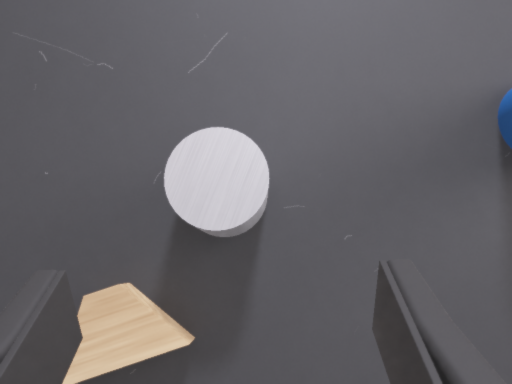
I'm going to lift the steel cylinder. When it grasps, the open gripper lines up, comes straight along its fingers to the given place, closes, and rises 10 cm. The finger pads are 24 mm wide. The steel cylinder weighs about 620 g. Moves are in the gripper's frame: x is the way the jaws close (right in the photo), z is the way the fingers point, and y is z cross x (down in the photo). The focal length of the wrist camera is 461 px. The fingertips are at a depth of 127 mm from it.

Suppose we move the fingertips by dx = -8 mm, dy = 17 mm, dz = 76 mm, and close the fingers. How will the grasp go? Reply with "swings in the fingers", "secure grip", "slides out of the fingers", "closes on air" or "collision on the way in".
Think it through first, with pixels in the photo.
Open fingertips: (122, 221) and (311, 216)
Their height above the table: 44 mm
Way in: clear.
The fingers overlap it by 6 mm from their tips.
They meet a corner or a slope.
That's too steep for friction to hold.
Answer: slides out of the fingers

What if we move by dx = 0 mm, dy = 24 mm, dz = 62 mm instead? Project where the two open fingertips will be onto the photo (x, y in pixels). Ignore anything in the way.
(137, 251) and (334, 245)

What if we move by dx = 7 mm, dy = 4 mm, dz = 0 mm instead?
(101, 315) and (398, 306)
